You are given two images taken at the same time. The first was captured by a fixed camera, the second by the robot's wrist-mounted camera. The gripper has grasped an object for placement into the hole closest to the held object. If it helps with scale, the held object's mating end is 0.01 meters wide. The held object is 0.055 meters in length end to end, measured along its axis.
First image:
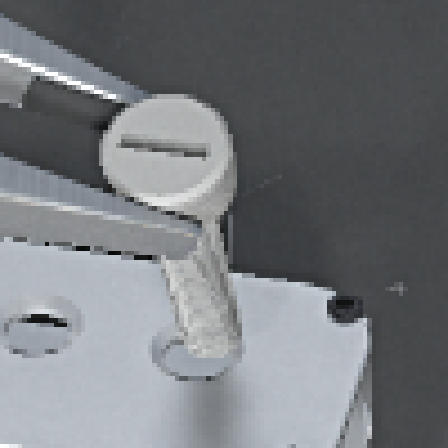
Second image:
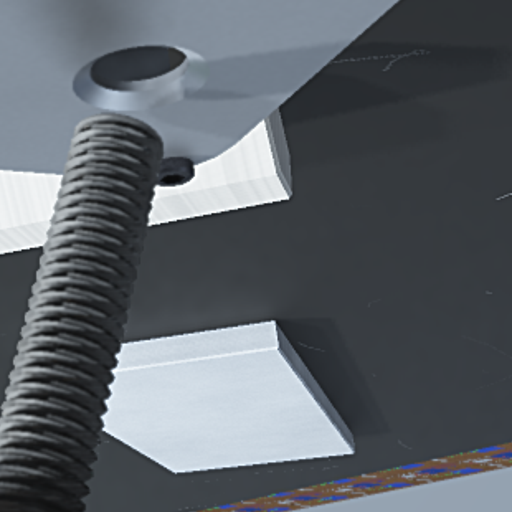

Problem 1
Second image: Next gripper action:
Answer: Swing the object's tail end 16° right and 9° away from the camera, pivoting on its leading end. Shift the object 3 mm right and 2 mm toward the camera. Then guide it straight in.
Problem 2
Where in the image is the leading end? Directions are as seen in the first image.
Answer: (211, 332)
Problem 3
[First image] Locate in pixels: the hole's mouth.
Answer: (197, 348)
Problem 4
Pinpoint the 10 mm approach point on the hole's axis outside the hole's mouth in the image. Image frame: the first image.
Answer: (194, 301)
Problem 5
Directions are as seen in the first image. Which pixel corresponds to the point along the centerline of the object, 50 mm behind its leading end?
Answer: (169, 163)
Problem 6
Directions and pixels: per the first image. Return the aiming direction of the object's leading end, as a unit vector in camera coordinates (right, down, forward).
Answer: [0.18, 0.56, 0.81]
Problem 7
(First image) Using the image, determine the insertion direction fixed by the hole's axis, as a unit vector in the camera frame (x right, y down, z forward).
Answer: [0.08, 0.79, 0.61]
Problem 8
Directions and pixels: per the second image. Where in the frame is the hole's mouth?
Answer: (140, 79)
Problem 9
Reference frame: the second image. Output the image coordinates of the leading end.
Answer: (119, 137)
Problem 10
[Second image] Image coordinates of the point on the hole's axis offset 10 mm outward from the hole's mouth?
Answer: (150, 164)
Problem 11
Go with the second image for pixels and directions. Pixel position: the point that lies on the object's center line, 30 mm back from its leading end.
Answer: (57, 397)
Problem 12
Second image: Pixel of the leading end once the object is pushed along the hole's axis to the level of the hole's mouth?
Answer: (114, 90)
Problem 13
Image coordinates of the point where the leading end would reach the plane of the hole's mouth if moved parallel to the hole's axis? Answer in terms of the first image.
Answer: (212, 359)
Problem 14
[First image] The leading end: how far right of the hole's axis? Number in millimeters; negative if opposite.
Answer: 2
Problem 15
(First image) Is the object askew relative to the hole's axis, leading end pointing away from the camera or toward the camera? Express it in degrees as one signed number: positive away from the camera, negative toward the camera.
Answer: 18
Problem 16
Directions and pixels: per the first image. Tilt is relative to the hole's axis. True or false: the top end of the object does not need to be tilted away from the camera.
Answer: False
